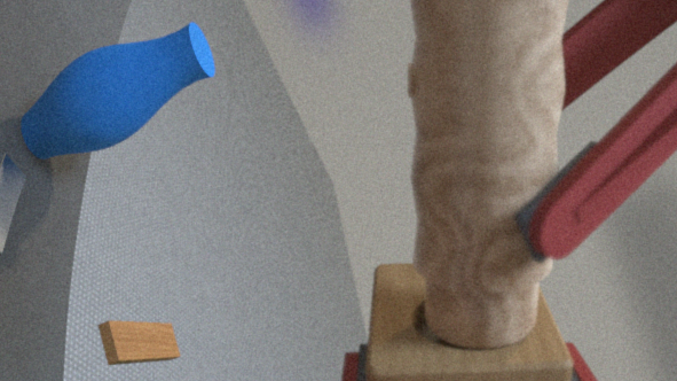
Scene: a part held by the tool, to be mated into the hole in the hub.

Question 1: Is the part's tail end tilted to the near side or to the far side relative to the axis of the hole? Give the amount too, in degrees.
0°
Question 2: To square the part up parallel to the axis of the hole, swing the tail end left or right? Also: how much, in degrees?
1° right
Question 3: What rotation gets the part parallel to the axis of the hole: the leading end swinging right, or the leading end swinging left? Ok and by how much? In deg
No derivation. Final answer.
1° left
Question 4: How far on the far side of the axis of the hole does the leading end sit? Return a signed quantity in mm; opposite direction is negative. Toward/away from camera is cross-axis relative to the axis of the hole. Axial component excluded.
-1.3
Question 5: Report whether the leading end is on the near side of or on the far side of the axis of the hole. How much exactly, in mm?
1.3 mm to the near side
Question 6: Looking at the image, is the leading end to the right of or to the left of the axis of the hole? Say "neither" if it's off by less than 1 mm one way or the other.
right
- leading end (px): (480, 320)
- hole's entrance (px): (473, 317)
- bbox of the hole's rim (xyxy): [412, 289, 534, 350]
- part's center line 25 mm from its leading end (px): (484, 194)
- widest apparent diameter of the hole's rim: 122 px
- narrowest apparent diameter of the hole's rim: 61 px
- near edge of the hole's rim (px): (471, 350)
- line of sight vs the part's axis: 60°
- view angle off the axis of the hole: 60°
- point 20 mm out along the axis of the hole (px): (476, 219)
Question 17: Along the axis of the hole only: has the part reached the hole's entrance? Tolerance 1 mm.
yes
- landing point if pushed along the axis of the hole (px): (480, 321)
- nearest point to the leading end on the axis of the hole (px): (473, 316)
